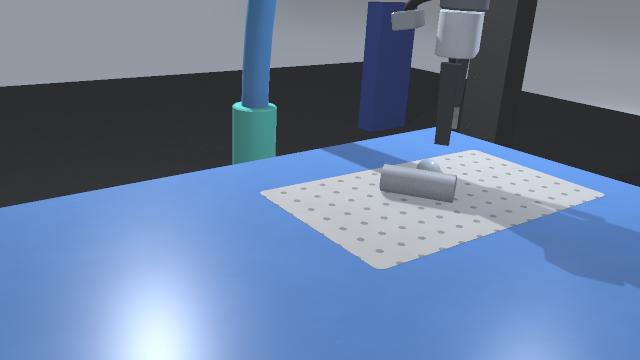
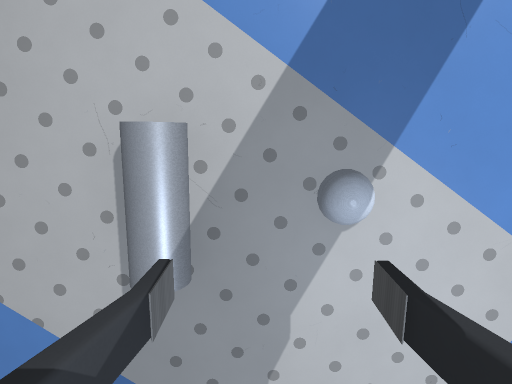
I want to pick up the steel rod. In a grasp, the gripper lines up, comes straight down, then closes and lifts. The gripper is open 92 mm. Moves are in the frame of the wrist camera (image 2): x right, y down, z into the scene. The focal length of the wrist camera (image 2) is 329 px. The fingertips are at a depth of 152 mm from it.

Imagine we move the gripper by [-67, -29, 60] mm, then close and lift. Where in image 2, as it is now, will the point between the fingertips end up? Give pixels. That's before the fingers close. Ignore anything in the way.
[165, 209]

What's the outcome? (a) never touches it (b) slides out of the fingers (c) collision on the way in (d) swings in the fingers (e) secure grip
e

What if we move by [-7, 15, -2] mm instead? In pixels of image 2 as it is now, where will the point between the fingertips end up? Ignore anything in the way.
[257, 313]

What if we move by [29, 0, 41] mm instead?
[319, 260]
